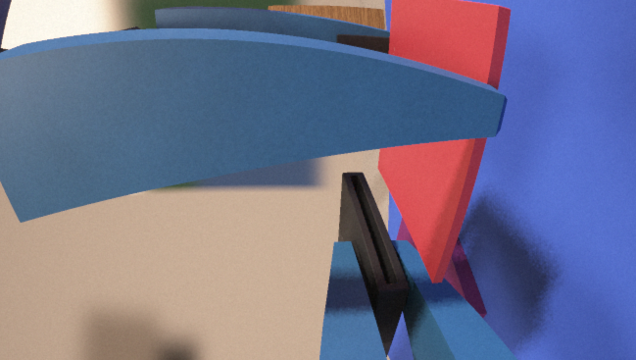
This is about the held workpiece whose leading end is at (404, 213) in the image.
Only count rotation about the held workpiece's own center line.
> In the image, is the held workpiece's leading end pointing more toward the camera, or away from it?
away
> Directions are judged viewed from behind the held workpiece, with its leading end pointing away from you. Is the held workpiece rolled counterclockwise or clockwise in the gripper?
counterclockwise
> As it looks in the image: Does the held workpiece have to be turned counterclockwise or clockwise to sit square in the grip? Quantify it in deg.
9° clockwise
